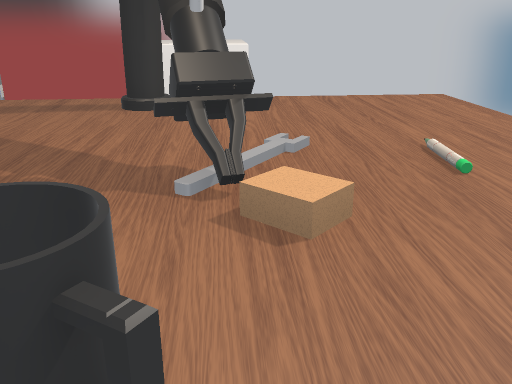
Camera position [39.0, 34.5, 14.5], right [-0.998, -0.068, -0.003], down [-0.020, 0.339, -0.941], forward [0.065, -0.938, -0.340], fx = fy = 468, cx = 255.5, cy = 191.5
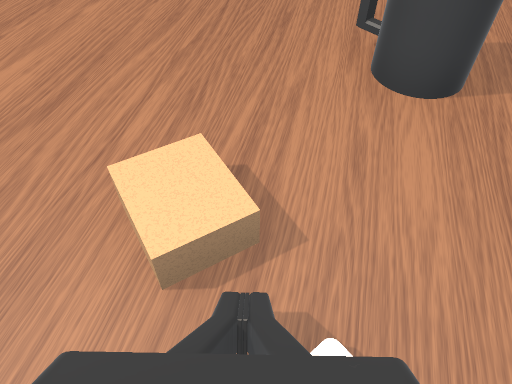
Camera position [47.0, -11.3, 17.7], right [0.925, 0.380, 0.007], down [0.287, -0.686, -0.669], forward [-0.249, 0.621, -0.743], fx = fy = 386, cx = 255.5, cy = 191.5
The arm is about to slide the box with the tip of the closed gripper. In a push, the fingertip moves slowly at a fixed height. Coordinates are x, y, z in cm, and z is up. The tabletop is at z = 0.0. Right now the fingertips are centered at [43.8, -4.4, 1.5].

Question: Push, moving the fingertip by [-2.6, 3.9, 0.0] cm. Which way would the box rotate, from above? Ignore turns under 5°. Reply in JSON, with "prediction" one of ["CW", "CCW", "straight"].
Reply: {"prediction": "CCW"}
